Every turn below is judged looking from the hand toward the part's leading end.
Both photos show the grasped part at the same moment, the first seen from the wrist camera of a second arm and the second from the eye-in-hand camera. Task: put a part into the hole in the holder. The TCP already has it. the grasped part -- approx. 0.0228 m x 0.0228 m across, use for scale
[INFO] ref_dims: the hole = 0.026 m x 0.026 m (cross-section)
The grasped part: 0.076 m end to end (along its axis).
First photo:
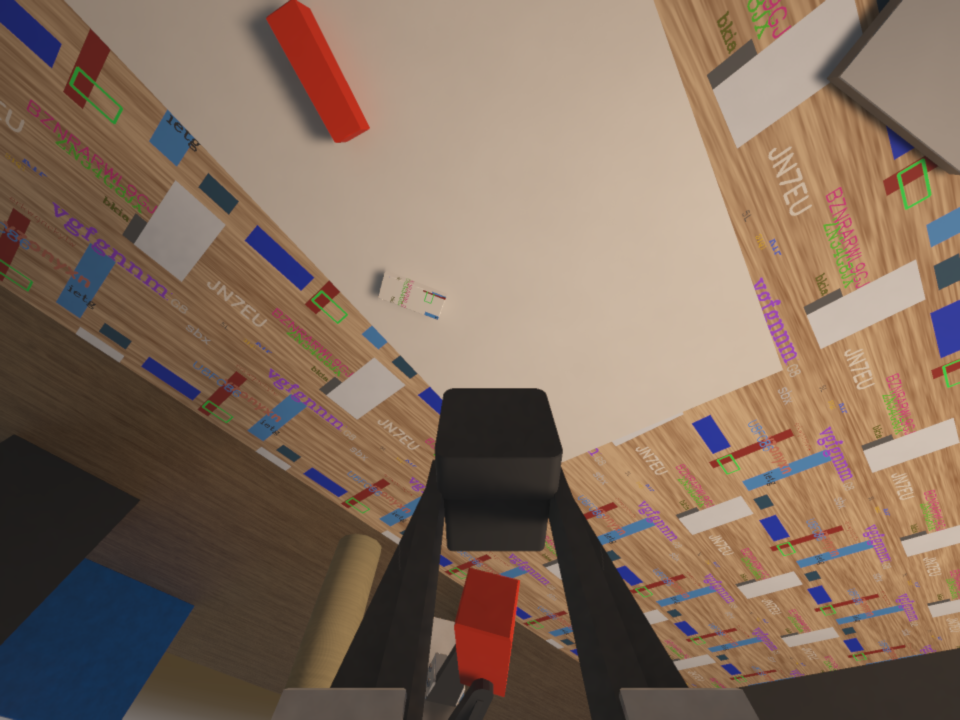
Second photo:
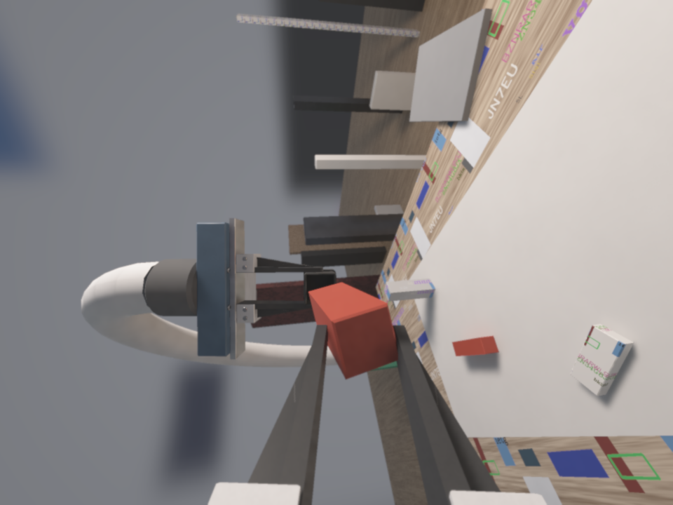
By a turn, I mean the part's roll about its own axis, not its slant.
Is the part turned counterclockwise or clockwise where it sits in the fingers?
counterclockwise
